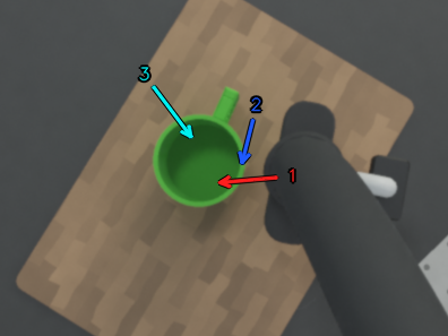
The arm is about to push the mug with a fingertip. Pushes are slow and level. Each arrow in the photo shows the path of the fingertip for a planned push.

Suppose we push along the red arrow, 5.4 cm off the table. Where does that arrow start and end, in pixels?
From (276, 177) to (220, 182)

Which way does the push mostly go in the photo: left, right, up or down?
left

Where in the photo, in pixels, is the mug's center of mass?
(205, 154)

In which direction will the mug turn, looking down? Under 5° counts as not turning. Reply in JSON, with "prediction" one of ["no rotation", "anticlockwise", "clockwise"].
{"prediction": "clockwise"}
